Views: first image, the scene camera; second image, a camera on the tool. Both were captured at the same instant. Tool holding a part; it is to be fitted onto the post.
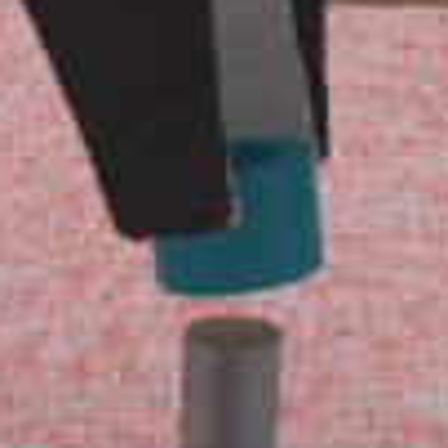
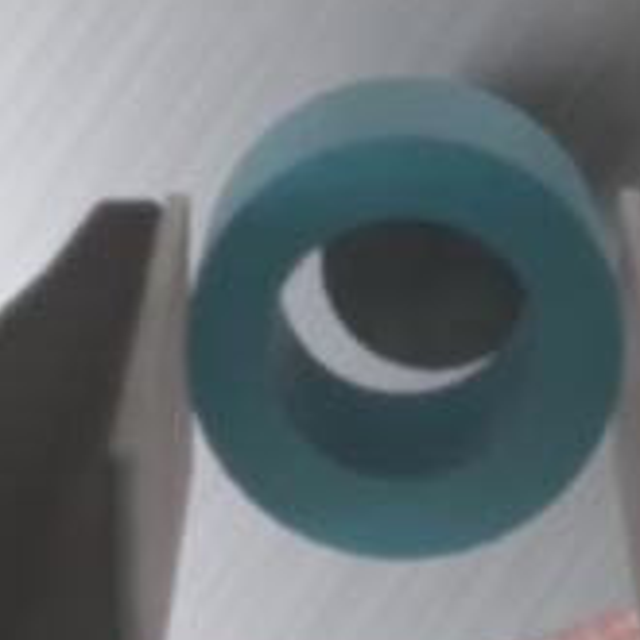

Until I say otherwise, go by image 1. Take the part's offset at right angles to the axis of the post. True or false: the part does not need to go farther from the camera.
True

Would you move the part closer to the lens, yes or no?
Yes

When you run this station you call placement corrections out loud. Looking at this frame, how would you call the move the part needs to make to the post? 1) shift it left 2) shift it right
1

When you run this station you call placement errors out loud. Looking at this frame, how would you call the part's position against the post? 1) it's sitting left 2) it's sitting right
2

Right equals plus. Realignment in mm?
-1 mm

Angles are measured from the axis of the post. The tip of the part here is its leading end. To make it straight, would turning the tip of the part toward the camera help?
No

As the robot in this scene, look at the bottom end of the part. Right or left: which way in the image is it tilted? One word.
right

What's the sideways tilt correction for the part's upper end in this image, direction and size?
Right, 9.1°

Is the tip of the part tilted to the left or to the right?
The tip is tilted to the right.
